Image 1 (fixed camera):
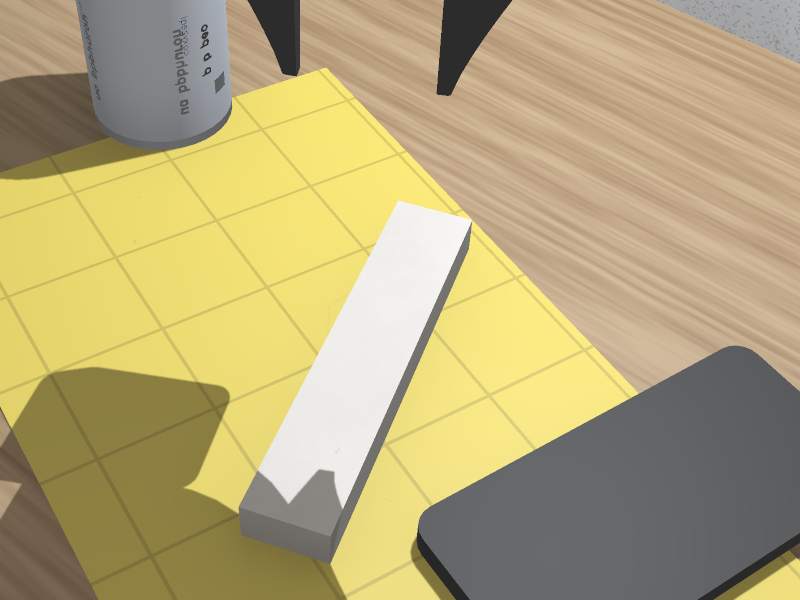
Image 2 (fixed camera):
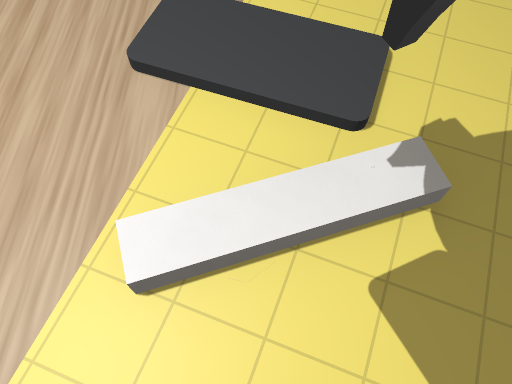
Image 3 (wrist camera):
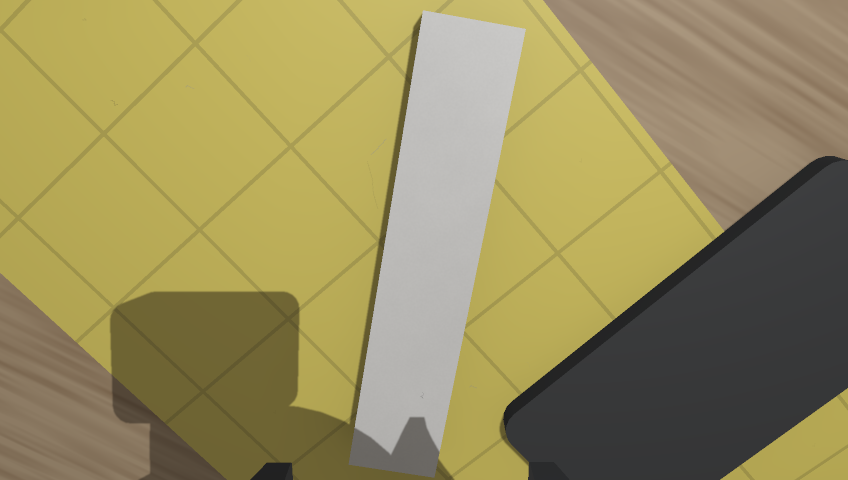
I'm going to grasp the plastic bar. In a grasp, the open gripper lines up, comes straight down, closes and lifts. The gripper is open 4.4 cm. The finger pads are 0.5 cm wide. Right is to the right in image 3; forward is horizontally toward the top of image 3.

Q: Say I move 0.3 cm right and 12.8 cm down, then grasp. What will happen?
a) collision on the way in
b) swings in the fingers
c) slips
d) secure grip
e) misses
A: d

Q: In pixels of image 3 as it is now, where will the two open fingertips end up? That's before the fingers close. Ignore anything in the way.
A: [366, 261] and [489, 260]

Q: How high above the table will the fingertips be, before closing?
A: 1.3 cm
